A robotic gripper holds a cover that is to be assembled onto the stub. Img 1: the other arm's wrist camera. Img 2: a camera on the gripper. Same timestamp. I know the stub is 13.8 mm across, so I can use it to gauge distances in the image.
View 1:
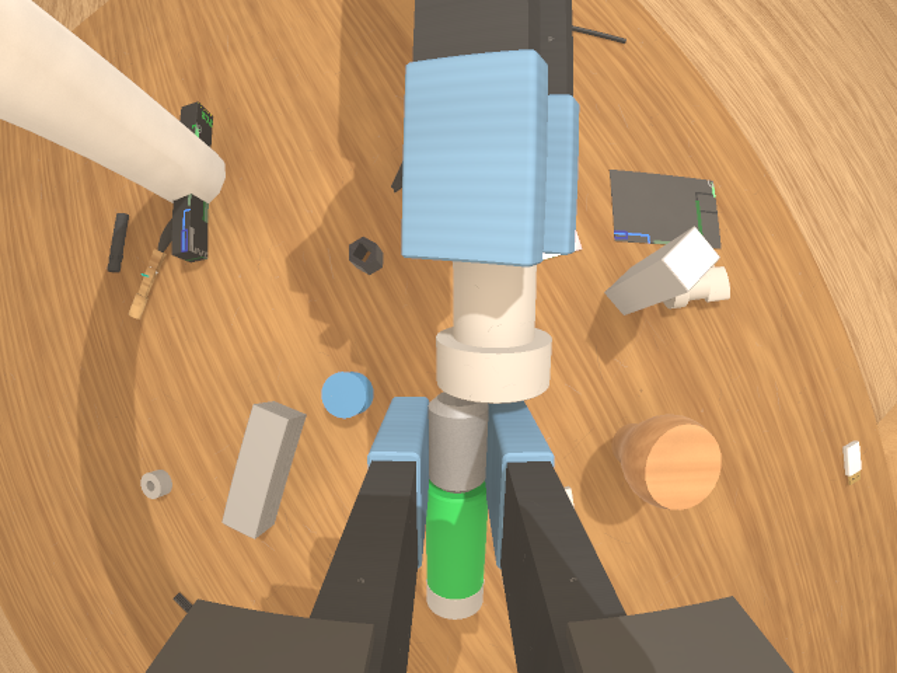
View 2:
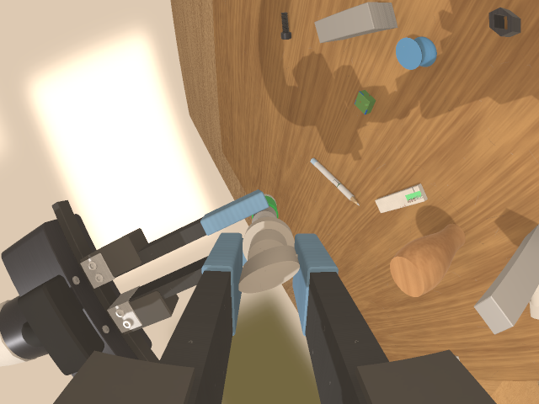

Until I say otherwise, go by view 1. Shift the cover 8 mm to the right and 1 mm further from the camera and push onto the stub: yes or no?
No. That move goes the wrong way. Move the cover 8 mm to the left and 1 mm further from the camera. Then push it straight on.
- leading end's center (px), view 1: (493, 381)
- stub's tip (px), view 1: (458, 397)
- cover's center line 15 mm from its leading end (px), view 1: (494, 315)
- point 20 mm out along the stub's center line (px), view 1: (459, 311)
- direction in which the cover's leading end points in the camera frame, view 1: [0.01, 0.96, 0.26]
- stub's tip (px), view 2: (264, 224)
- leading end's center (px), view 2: (268, 240)
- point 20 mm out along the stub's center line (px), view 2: (264, 234)
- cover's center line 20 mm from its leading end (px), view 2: (268, 252)
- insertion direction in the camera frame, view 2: [-0.01, -0.15, 0.99]
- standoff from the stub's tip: 4 mm
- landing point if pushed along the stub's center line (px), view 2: (268, 238)
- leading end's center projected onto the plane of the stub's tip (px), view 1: (492, 399)
